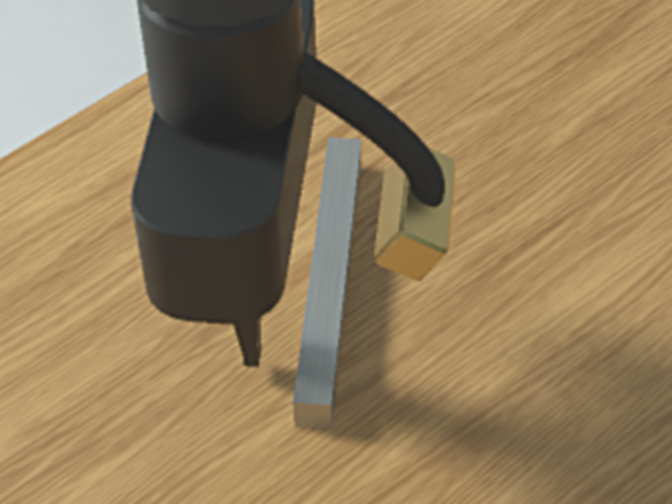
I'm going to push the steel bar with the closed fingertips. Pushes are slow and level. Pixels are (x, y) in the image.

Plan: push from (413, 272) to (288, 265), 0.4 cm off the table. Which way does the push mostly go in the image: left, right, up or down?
left

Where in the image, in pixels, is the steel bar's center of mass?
(329, 274)

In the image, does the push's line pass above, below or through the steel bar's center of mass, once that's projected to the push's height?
Above it

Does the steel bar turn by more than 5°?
Yes.
